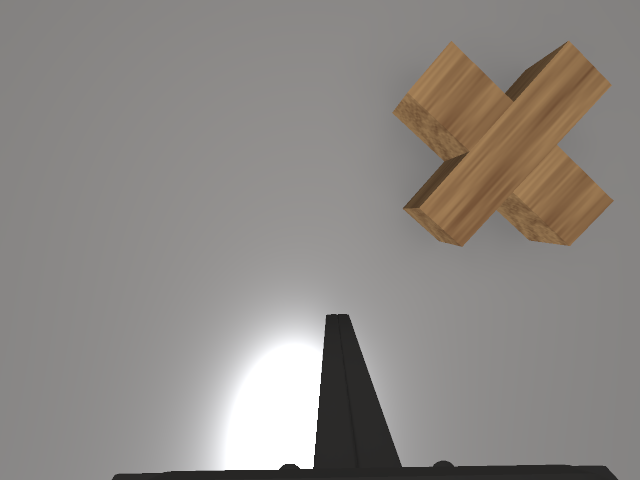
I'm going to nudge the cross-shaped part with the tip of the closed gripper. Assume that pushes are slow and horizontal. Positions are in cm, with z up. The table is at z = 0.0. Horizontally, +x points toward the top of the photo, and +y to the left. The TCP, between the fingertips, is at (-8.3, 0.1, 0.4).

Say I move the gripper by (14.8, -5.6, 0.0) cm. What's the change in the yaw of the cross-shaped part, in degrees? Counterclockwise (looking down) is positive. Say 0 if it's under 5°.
-39
